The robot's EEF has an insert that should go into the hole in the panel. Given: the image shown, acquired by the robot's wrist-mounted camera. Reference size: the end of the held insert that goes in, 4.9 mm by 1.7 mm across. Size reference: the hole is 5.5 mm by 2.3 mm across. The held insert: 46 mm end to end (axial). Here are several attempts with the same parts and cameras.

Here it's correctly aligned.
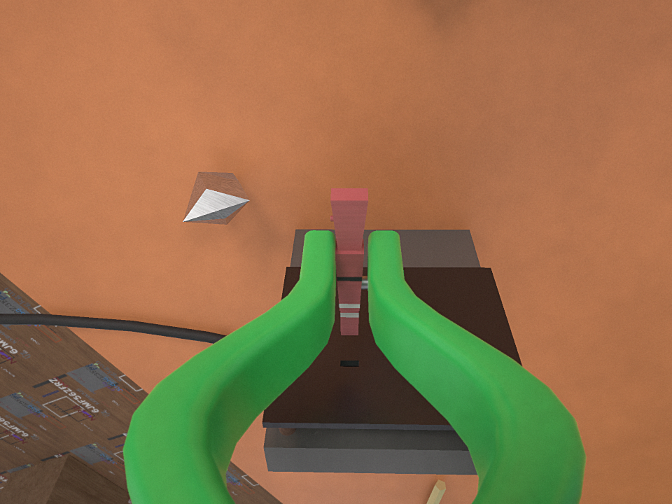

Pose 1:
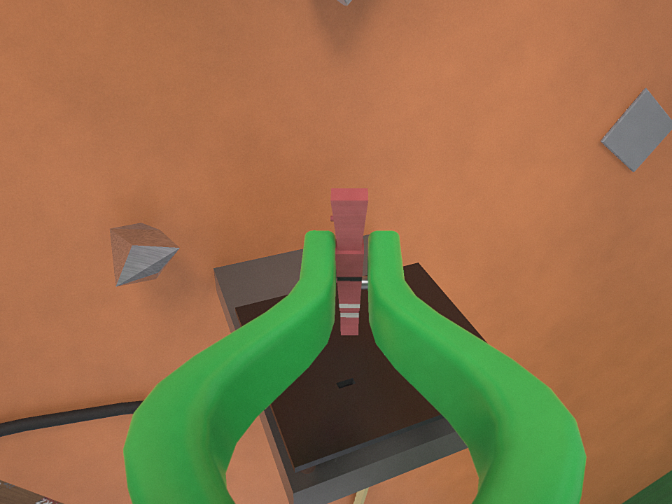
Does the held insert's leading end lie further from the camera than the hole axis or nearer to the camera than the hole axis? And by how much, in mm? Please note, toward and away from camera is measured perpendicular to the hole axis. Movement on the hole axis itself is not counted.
1.1 mm further

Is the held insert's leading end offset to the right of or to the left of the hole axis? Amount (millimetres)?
0.1 mm left

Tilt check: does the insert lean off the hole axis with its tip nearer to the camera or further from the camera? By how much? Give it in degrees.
2 degrees further

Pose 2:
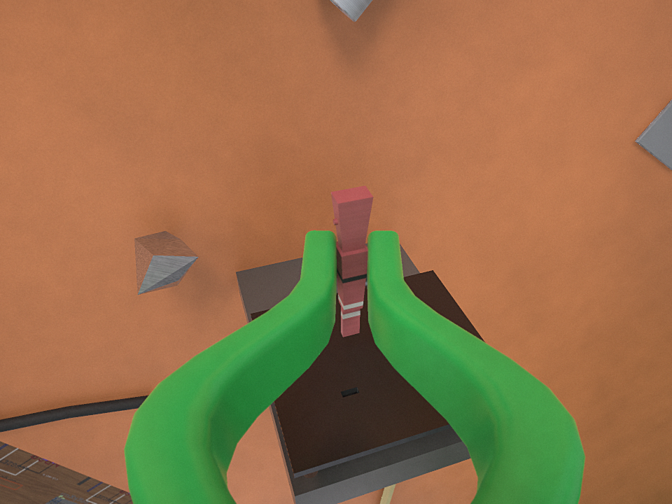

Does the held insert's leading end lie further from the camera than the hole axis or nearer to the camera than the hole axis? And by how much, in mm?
0.0 mm

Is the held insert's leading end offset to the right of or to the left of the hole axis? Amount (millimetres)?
0.0 mm

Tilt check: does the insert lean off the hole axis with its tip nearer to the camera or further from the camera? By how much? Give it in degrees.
0 degrees
